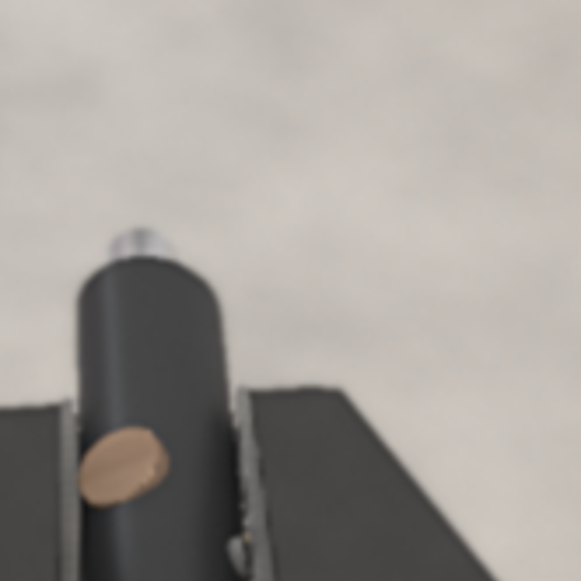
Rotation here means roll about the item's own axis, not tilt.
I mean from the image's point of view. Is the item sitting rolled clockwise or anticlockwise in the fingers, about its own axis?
Anticlockwise
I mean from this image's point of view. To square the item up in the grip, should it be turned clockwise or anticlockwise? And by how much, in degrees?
25° clockwise
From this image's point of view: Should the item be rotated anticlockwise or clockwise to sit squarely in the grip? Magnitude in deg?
25° clockwise
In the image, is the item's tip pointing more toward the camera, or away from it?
Away
